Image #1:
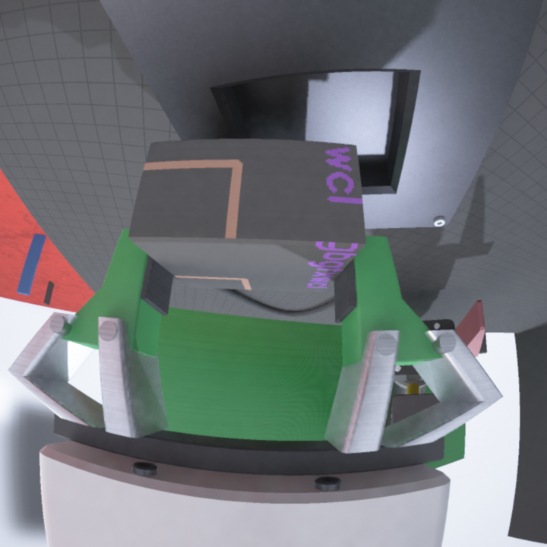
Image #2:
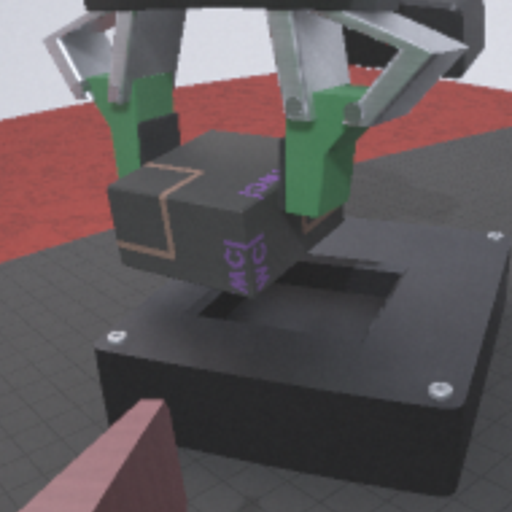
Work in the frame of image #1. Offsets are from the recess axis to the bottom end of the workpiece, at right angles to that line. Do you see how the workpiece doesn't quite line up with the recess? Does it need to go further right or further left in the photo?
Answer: It needs to go further right.
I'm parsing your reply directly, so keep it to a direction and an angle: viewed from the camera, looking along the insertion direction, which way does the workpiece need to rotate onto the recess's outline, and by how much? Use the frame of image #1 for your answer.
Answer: counterclockwise 12°
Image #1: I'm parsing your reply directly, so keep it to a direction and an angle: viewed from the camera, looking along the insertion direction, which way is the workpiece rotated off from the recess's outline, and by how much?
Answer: clockwise 12°
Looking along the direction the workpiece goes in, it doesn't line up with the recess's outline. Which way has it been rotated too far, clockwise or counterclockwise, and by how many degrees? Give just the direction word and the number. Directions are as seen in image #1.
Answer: clockwise 12
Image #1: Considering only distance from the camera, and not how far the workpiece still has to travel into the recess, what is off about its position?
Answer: It is too far from the camera
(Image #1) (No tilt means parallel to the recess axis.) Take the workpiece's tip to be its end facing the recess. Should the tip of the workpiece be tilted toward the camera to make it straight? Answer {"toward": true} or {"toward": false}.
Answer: {"toward": false}
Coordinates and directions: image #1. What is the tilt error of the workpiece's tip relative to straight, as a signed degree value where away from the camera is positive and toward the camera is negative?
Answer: -8°
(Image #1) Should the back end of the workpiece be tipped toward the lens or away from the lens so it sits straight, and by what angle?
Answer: Toward the lens, 8°
